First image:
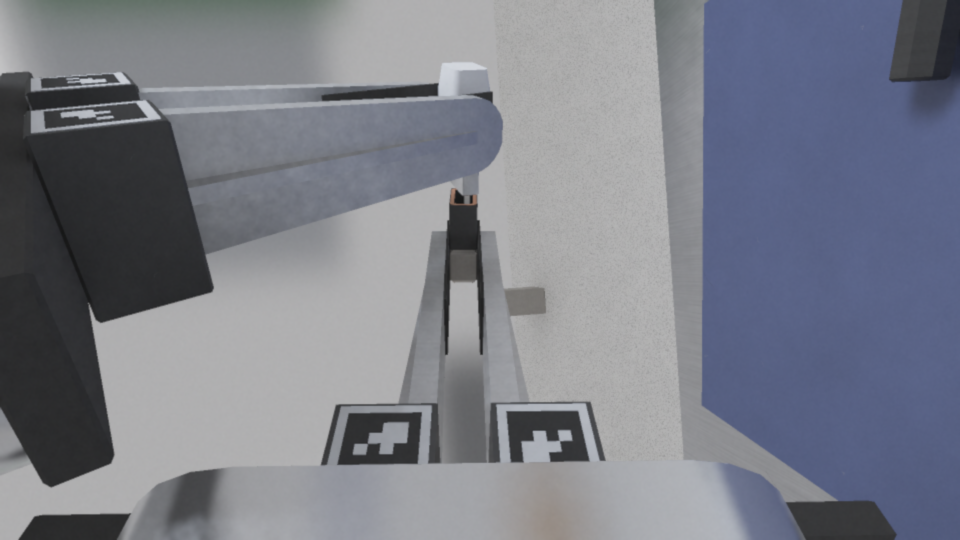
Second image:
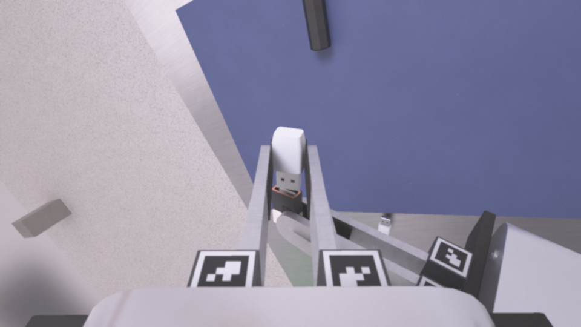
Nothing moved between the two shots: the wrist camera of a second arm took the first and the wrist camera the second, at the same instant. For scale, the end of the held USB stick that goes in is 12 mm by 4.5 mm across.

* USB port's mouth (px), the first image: (463, 196)
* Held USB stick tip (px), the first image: (463, 188)
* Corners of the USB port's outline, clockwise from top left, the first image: (455, 189), (473, 189), (473, 204), (453, 203)
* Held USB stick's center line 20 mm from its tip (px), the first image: (463, 114)
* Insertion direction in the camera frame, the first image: [-0.01, 0.90, 0.44]
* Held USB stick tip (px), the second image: (288, 186)
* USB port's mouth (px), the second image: (286, 190)
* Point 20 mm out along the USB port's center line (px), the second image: (284, 157)
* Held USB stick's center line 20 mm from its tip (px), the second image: (288, 153)
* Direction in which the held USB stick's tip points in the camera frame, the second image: [0.00, 0.83, 0.56]
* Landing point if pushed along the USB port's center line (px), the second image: (289, 191)
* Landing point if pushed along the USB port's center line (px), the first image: (463, 198)

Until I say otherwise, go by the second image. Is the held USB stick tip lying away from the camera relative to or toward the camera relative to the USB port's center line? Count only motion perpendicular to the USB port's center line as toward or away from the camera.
Toward

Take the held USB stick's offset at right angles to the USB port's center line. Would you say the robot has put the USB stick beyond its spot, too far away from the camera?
No

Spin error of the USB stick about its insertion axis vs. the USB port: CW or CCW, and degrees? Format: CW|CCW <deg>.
CCW 19

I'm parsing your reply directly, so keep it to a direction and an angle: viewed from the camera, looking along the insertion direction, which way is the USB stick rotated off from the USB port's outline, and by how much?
counterclockwise 19°

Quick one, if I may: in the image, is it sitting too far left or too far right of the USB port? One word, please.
right

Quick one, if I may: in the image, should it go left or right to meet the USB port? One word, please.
left

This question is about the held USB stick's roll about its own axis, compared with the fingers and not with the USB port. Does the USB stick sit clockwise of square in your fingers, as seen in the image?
Yes

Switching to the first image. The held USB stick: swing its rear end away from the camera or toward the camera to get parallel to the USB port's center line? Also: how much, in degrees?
3° away

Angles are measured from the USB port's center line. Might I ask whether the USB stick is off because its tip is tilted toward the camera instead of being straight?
No
